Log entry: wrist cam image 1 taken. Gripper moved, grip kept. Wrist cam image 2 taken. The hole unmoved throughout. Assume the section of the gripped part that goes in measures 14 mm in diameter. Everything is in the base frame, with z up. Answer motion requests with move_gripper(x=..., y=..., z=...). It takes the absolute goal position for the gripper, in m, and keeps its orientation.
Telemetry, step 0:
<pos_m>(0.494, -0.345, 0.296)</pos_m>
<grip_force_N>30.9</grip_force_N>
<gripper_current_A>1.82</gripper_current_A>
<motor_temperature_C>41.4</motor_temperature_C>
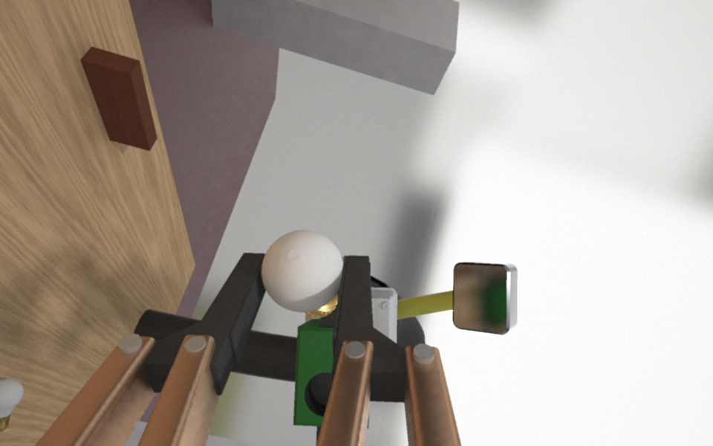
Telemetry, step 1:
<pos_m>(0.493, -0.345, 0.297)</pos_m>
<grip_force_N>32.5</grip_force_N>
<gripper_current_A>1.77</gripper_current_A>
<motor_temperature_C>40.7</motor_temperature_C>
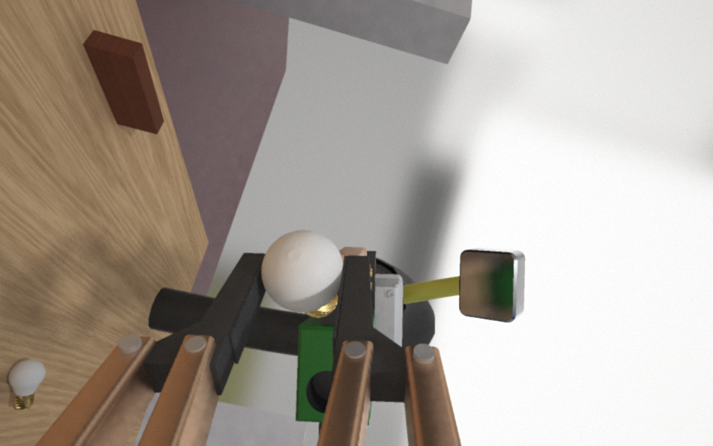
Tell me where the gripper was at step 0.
(0.494, -0.345, 0.296)
